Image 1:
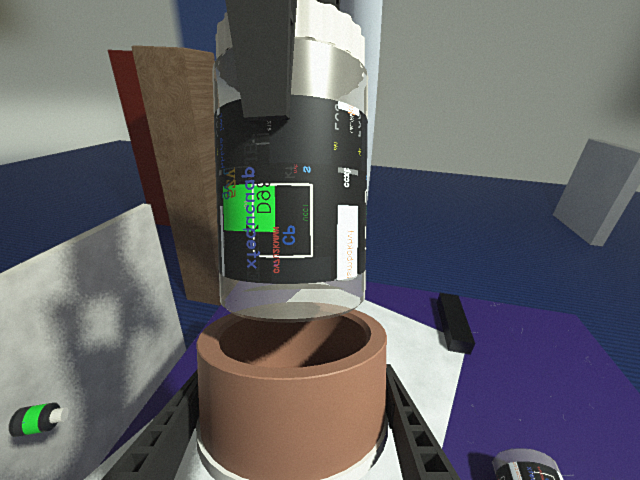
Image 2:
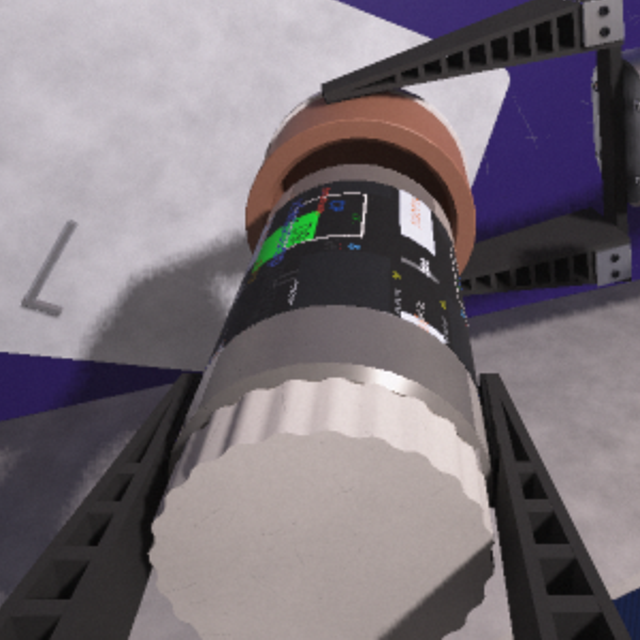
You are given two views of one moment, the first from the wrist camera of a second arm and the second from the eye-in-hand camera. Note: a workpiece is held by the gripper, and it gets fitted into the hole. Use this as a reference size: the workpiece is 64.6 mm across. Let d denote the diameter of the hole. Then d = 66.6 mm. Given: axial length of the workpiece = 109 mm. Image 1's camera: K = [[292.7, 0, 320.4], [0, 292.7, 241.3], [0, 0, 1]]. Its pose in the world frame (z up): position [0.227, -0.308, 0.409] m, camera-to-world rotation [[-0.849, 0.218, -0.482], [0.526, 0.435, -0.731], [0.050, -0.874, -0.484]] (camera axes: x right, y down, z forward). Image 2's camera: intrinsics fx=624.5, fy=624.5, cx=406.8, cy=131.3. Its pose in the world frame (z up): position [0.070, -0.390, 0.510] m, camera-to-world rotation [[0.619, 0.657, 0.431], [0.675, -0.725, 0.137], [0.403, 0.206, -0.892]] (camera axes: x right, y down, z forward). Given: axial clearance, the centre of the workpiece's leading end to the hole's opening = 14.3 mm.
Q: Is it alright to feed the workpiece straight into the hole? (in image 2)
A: Yes. It's lined up and straight, so slide it straight in.
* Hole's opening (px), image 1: [294, 328]
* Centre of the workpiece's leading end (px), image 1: [294, 298]
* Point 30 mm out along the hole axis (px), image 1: [293, 264]
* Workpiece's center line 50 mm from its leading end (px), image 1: [293, 188]
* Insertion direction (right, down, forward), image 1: [0.00, 1.00, 0.09]
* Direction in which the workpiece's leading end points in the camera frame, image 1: [0.00, 1.00, 0.09]
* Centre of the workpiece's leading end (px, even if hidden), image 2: [358, 248]
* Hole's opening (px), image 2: [361, 228]
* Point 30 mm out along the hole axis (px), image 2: [355, 274]
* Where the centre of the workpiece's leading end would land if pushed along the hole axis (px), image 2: [361, 228]
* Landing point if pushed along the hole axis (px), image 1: [294, 328]
